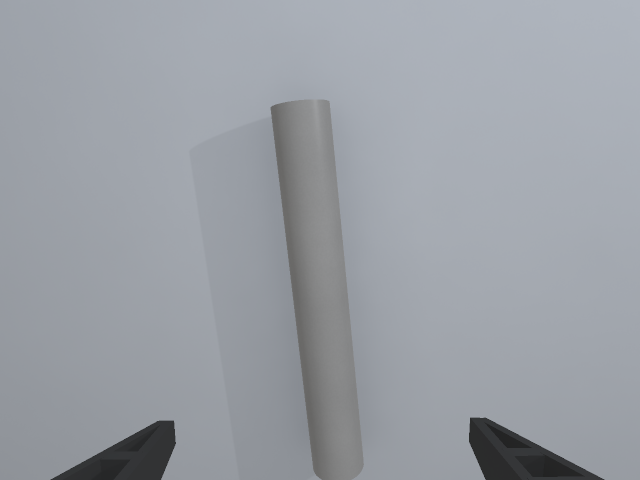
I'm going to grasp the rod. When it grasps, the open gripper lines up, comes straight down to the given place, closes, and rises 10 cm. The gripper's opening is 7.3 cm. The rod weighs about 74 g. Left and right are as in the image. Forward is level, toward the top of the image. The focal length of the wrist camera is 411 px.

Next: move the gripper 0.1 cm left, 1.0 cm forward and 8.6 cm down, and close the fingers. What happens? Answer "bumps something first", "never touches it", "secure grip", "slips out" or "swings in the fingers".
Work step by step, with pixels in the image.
Open fingertips: (237, 291) and (398, 290)
Their height above the table: 1.3 cm
Way in: clear.
The fingers overlap it by 1.2 cm from their tips.
Width at the pads: 2.5 cm
Once gripped, the pads press on it about 5° from head-on.
Weight: about 74 g
Center of mass: (320, 298), 0.4 cm horizontally from the middle of where it's gripped
The pads can hold that.
Answer: secure grip

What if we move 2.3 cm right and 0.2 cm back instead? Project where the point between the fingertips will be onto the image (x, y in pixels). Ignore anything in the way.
(414, 436)

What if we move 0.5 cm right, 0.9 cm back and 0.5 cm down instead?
(339, 451)
